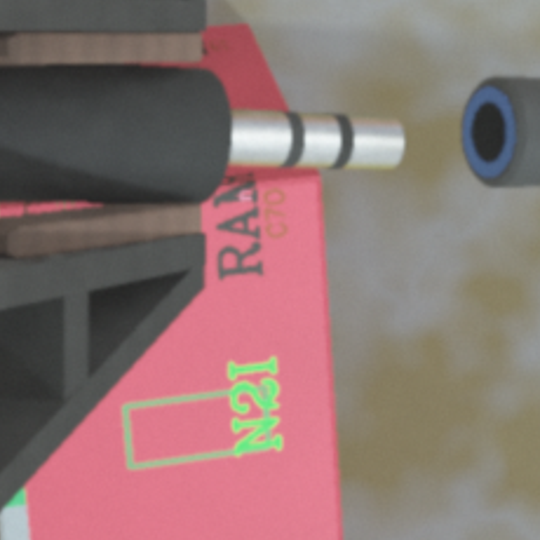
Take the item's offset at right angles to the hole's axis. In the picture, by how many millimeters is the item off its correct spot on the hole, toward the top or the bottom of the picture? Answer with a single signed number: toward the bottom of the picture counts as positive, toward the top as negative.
+1 mm

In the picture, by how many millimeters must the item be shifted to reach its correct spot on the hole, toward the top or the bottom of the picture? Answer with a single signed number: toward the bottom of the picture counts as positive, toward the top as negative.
-1 mm

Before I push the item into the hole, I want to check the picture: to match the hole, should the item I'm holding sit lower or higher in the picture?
higher

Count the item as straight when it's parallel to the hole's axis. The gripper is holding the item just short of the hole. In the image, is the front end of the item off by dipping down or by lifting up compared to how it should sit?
down

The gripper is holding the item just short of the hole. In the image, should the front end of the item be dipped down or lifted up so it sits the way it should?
up

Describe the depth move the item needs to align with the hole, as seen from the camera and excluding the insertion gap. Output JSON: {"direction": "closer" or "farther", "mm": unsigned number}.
{"direction": "closer", "mm": 2}

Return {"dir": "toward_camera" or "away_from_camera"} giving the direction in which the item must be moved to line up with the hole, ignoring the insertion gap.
{"dir": "toward_camera"}

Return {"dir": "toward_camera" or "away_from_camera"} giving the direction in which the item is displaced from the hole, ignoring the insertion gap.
{"dir": "away_from_camera"}
